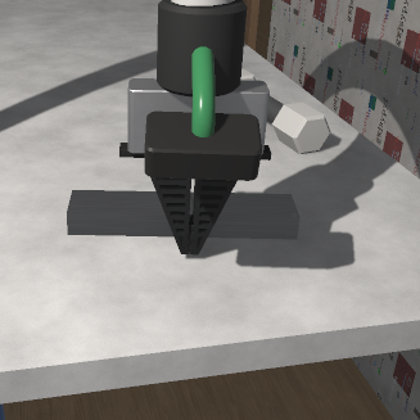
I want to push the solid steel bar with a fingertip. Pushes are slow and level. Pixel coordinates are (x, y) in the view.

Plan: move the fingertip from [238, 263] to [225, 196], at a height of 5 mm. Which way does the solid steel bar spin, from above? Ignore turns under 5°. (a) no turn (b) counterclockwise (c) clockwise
b
